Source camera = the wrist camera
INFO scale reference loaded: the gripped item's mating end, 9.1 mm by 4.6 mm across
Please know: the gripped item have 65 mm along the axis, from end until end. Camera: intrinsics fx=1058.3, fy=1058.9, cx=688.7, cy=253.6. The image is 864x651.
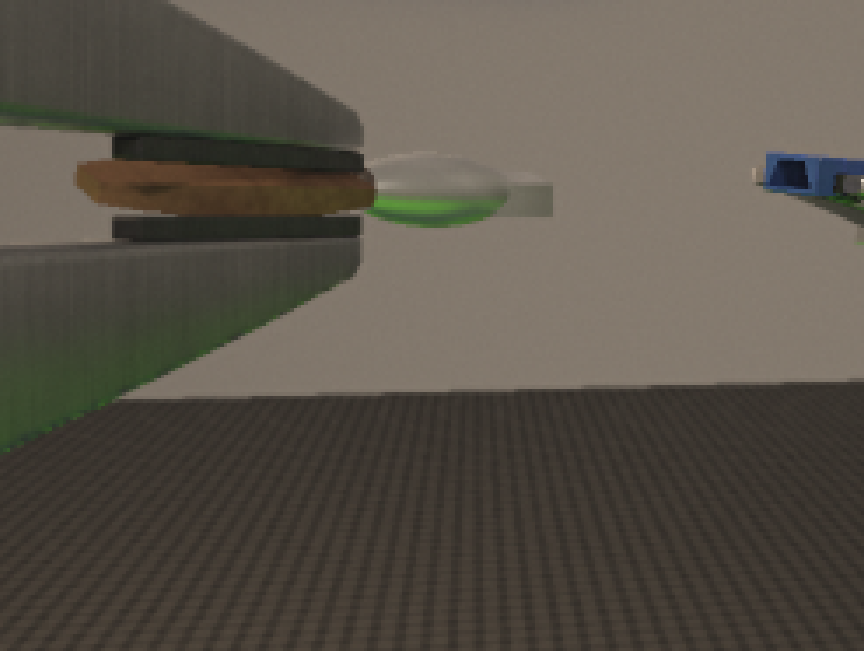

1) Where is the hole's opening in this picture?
(789, 173)
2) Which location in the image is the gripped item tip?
(538, 192)
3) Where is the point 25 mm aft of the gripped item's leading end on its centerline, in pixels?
(401, 189)
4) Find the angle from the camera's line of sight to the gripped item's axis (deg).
47°
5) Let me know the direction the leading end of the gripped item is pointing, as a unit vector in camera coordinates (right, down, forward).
[0.62, -0.03, 0.78]
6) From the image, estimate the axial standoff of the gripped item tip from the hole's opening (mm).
68.1 mm
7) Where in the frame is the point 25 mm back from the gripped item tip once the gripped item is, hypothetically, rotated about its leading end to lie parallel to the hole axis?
(400, 188)
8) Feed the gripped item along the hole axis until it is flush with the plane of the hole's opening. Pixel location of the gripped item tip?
(787, 197)
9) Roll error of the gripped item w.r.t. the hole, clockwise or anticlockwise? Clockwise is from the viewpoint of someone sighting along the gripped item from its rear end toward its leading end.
clockwise
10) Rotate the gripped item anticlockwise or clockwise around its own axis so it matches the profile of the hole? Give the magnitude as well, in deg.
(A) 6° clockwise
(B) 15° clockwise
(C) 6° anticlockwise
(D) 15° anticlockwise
D
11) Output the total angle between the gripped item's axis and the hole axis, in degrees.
1°
